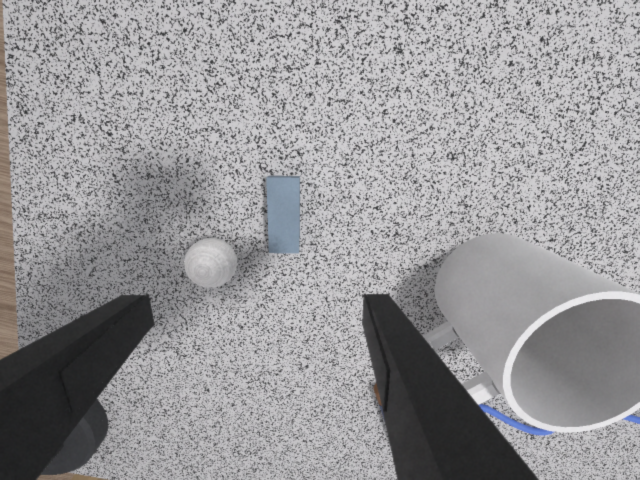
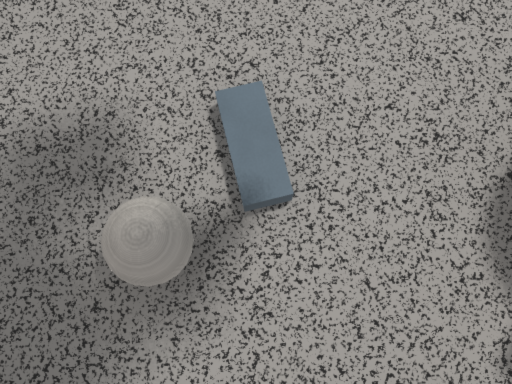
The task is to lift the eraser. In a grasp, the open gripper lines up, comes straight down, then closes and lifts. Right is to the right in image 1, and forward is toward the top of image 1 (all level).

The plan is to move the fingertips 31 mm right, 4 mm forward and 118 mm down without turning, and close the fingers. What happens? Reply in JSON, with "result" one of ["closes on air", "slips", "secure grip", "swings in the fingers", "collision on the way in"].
{"result": "collision on the way in"}

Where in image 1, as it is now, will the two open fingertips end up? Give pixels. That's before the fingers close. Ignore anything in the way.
[288, 213] and [384, 212]

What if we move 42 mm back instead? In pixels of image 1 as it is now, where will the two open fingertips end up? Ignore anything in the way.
[172, 415] and [357, 414]

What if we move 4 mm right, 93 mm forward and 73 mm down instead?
[211, 40] and [357, 40]

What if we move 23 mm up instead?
[100, 360] and [376, 359]
